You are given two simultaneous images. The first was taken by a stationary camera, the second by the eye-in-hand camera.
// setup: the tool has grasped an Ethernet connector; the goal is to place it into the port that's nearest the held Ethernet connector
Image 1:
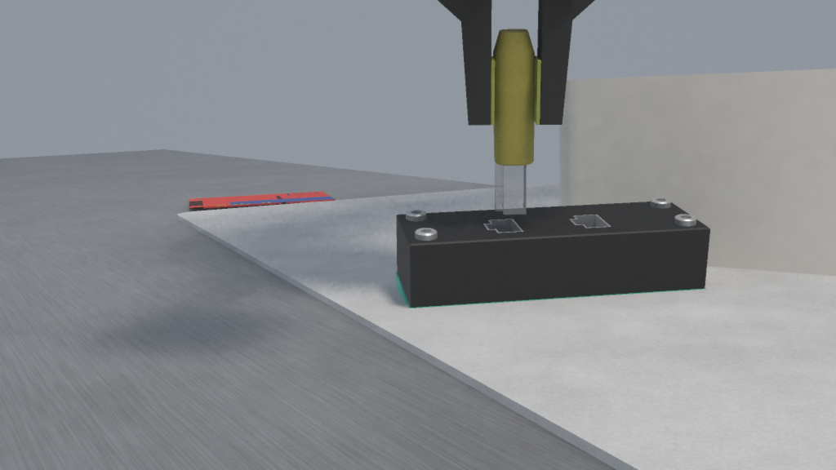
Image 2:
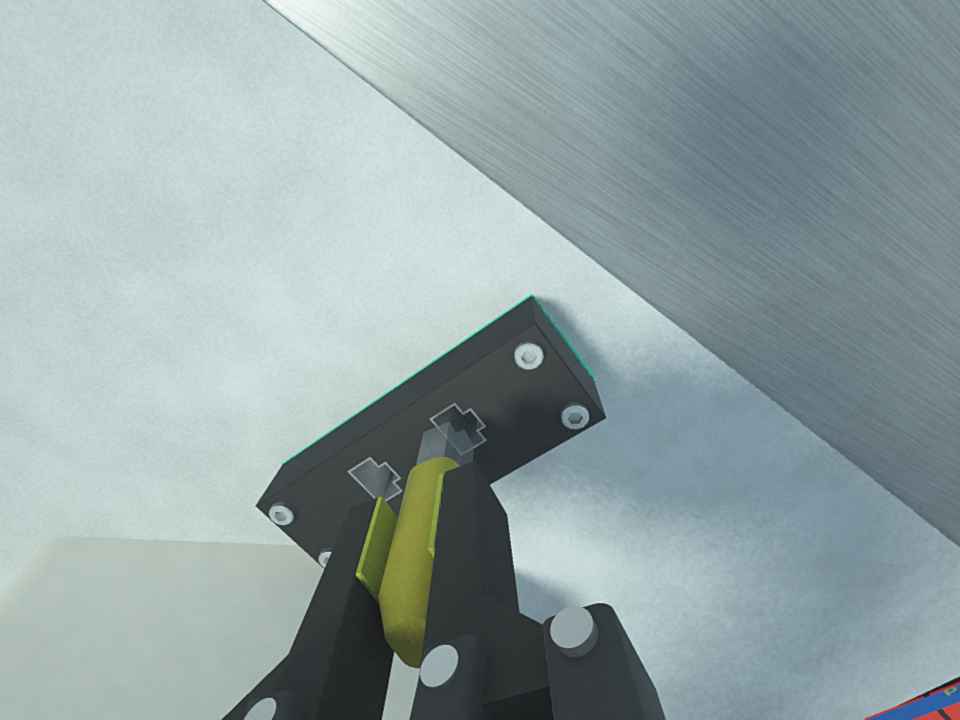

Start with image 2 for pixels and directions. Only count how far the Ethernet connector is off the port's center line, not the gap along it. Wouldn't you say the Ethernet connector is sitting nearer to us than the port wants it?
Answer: No
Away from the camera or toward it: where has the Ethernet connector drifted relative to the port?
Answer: Away from it
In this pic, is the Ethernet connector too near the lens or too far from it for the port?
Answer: Too far
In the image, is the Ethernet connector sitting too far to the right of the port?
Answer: No
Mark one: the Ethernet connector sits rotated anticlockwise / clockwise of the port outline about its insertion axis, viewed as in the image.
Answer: clockwise
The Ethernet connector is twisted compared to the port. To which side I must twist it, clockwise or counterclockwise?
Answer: Counterclockwise
